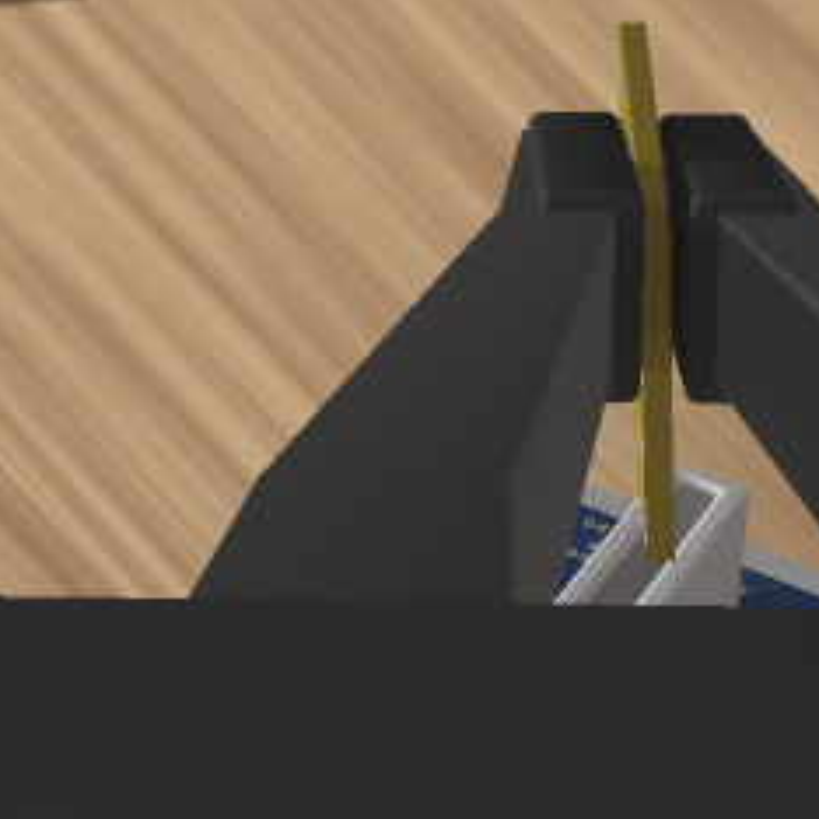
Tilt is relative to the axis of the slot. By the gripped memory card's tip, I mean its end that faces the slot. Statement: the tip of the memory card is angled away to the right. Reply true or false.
true
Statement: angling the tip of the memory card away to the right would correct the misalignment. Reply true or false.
false
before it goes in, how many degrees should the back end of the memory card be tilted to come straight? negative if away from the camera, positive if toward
-5°
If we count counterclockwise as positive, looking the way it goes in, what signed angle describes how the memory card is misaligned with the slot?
29°
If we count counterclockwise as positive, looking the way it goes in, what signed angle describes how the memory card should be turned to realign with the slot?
-29°
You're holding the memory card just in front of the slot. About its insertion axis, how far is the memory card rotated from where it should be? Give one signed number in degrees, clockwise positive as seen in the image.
-29°
